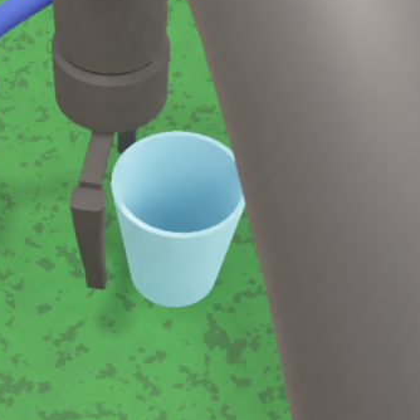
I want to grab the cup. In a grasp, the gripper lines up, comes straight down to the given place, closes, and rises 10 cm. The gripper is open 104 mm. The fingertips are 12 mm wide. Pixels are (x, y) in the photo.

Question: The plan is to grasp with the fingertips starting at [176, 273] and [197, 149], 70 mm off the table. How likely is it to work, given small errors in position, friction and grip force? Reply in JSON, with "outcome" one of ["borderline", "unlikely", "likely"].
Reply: {"outcome": "likely"}
